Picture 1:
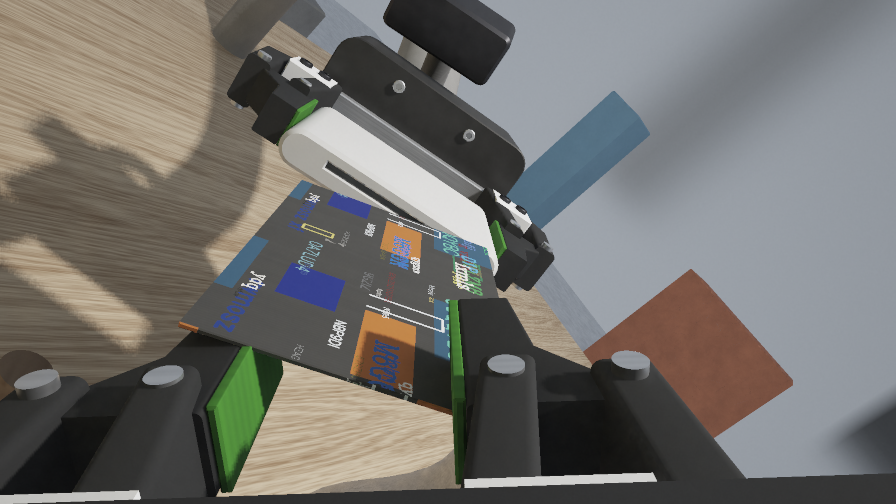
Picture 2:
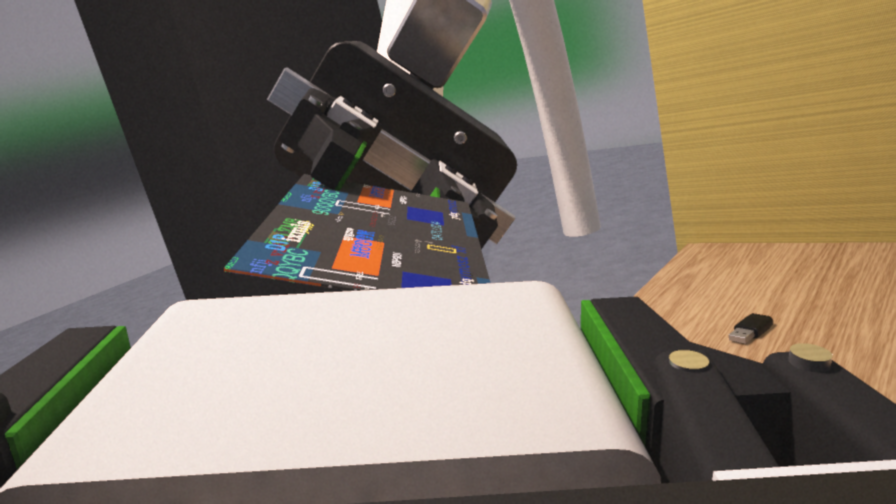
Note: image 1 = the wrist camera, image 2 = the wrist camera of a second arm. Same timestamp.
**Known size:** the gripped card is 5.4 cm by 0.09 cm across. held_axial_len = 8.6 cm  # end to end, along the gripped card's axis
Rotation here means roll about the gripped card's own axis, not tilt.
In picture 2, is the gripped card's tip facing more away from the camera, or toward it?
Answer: toward

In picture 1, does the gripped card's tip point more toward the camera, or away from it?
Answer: away

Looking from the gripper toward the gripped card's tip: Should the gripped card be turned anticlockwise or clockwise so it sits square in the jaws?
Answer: anticlockwise
